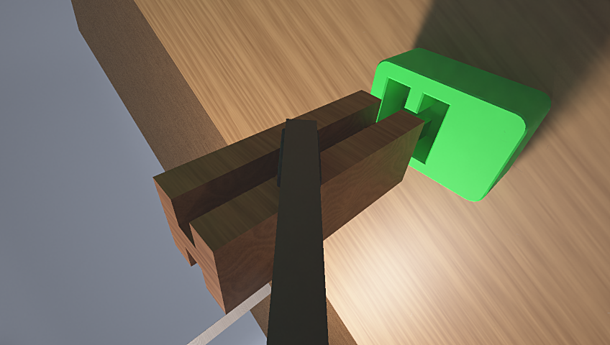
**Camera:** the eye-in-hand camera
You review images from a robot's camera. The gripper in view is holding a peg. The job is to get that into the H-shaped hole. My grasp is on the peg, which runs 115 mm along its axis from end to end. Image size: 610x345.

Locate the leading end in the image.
(382, 136)

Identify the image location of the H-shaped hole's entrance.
(406, 121)

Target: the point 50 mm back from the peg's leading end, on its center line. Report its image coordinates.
(319, 172)

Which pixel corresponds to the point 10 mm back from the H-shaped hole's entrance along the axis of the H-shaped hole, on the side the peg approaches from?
(397, 126)

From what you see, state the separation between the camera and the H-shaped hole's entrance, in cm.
21.3 cm

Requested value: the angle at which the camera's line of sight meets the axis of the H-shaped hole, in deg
37°

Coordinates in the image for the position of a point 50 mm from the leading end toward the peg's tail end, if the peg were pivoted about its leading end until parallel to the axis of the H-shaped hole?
(319, 172)

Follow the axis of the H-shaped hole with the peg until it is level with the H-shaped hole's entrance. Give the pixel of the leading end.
(416, 115)

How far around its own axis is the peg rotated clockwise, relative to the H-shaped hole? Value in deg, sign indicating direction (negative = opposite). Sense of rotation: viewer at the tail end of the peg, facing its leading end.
0

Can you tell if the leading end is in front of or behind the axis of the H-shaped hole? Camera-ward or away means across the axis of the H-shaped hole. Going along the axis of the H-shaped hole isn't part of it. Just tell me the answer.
in front
